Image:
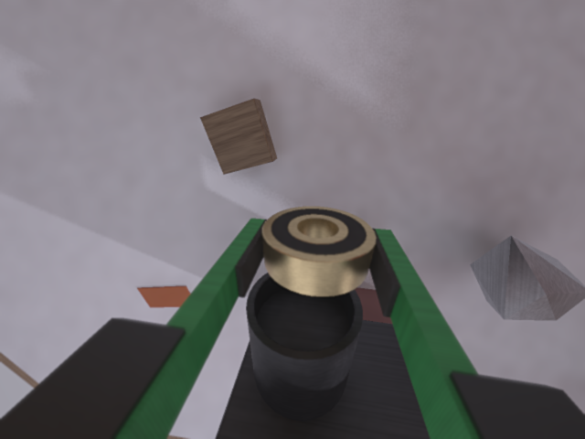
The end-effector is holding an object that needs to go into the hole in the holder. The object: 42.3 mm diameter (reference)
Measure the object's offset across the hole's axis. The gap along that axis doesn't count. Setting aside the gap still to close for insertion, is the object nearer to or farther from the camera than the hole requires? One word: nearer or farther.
farther
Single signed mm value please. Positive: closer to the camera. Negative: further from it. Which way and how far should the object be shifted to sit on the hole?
5.5
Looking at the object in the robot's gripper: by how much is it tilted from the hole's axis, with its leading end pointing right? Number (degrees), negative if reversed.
0
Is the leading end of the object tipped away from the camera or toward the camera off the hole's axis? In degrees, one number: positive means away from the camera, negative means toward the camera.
0
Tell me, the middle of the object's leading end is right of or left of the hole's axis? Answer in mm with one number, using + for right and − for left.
3.5
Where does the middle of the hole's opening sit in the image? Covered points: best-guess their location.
(303, 299)
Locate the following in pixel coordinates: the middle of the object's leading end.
(315, 256)
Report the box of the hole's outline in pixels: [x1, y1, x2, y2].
[254, 267, 354, 349]
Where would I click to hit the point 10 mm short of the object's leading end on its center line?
(317, 235)
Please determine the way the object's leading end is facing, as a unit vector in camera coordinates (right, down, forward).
[-0.02, 0.89, 0.45]
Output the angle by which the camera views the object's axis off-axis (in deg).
53°
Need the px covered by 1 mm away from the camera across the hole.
1.8
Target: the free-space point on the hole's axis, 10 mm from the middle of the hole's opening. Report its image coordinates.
(305, 282)
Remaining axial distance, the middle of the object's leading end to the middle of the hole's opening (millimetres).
19.4 mm
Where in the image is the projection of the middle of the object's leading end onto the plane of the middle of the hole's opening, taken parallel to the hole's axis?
(312, 290)
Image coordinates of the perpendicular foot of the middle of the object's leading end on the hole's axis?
(306, 264)
